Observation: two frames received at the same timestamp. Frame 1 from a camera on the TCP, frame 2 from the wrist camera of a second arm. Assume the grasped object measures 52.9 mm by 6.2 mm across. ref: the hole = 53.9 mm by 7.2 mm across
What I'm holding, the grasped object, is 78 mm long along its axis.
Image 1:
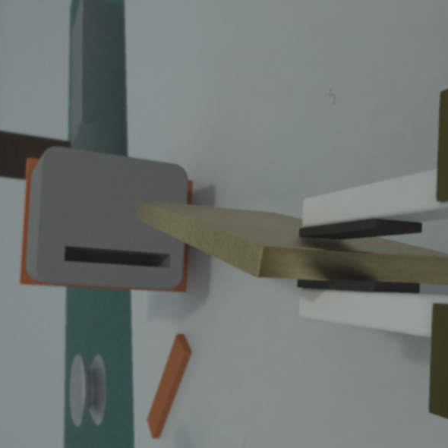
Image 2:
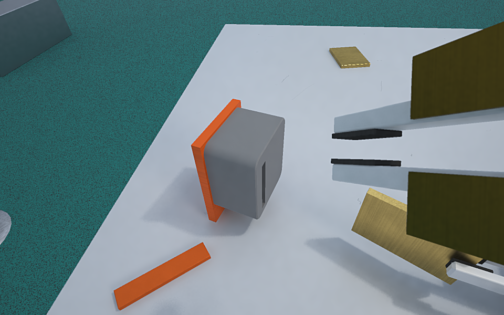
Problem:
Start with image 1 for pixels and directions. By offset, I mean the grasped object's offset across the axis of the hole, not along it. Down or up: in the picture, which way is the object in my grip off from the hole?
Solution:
up
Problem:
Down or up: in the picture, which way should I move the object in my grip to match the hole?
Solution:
down
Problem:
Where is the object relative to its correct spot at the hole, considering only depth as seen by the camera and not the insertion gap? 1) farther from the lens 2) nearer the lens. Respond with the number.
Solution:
1
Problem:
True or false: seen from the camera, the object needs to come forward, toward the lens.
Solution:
True
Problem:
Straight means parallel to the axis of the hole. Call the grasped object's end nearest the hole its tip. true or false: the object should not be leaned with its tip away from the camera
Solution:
true
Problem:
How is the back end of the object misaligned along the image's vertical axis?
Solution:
Tilted down
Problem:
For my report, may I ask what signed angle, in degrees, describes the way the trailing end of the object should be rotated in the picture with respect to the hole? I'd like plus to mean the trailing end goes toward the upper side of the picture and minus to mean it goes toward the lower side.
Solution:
+13°
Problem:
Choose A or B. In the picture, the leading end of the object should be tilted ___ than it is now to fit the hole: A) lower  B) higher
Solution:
A
